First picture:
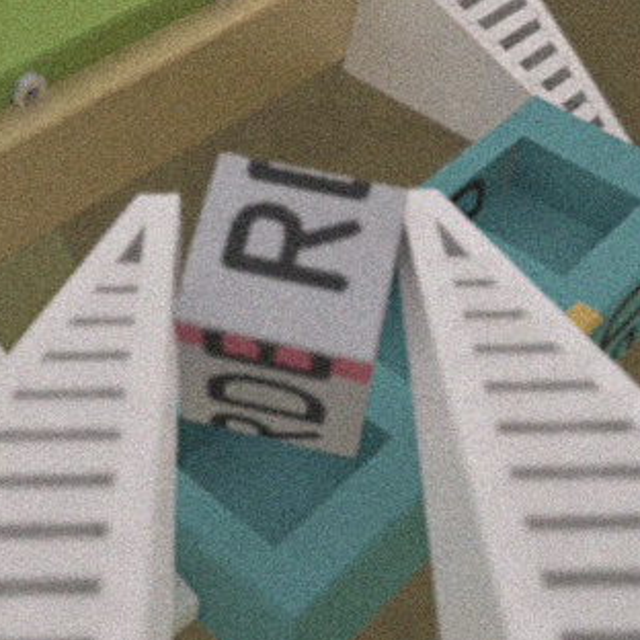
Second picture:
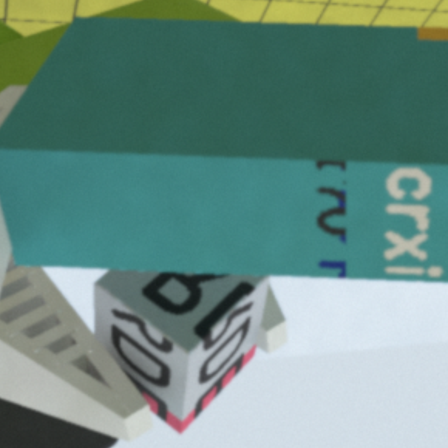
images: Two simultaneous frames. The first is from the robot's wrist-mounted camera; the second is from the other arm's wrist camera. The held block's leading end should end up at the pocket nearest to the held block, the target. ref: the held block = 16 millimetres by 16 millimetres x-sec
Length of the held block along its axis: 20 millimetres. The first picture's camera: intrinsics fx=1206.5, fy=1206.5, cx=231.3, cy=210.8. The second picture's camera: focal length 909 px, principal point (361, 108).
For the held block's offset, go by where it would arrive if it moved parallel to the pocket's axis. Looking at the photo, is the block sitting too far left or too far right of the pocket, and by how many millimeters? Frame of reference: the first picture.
Too far right, 1.4 mm
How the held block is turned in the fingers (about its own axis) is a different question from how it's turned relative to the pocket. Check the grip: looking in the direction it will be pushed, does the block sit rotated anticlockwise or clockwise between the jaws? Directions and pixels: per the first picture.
It sits rotated clockwise between the jaws.
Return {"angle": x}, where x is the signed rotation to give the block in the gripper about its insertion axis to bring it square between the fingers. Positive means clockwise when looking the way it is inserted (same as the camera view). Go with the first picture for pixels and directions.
{"angle": -15}
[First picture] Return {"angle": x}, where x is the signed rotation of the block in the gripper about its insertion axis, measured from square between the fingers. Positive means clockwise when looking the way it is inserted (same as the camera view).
{"angle": 15}
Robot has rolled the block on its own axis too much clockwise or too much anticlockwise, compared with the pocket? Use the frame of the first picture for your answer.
anticlockwise
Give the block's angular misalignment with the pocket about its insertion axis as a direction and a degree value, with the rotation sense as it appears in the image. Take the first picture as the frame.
anticlockwise 30 deg
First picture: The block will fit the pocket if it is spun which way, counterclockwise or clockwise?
clockwise
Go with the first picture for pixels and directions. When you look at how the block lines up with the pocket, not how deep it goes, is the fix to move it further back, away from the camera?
Yes
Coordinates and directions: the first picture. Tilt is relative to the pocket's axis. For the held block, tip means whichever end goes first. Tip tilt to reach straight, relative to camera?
14° toward the camera.
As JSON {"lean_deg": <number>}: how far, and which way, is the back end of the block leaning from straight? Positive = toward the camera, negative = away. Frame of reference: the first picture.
{"lean_deg": 14}
